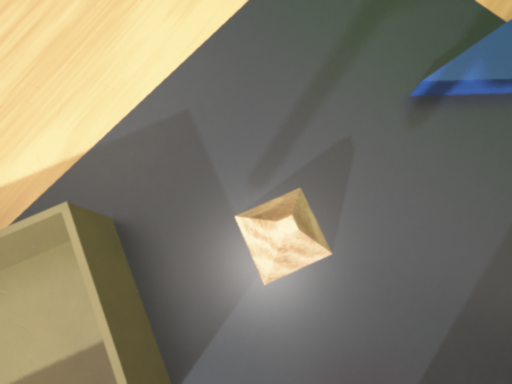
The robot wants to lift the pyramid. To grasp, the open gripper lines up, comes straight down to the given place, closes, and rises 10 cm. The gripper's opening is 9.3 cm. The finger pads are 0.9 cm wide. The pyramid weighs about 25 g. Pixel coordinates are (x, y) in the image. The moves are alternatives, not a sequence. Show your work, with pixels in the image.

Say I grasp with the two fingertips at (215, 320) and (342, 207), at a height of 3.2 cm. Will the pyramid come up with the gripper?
Way in: clear.
The fingers overlap it by 0.9 cm from their tips.
They meet a corner or a slope.
That's too steep for friction to hold.
Answer: No

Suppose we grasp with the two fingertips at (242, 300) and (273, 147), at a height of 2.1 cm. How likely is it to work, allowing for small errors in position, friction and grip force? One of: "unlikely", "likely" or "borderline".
Way in: clear.
The fingers overlap it by 1.4 cm from their tips.
They meet a corner or a slope.
That's too steep for friction to hold.
Answer: unlikely

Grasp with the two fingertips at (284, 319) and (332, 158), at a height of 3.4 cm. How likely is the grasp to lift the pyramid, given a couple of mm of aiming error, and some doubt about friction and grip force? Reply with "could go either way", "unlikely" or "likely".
Way in: clear.
The fingers overlap it by 0.5 cm from their tips.
They meet a corner or a slope.
That's too steep for friction to hold.
Answer: unlikely

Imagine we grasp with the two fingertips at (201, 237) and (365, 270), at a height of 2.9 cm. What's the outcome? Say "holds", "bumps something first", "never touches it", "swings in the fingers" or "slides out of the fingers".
Way in: clear.
The fingers overlap it by 1.0 cm from their tips.
They meet a corner or a slope.
That's too steep for friction to hold.
Answer: slides out of the fingers

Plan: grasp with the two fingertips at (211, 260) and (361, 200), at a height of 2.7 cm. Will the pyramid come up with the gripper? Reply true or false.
Way in: clear.
The fingers overlap it by 1.9 cm from their tips.
Width at the pads: 2.3 cm
Once gripped, the pads press on it about 25° from head-on.
Weight: about 25 g
Center of mass: (284, 232), 0.1 cm horizontally from the middle of where it's gripped
The pads can hold that.
Answer: true
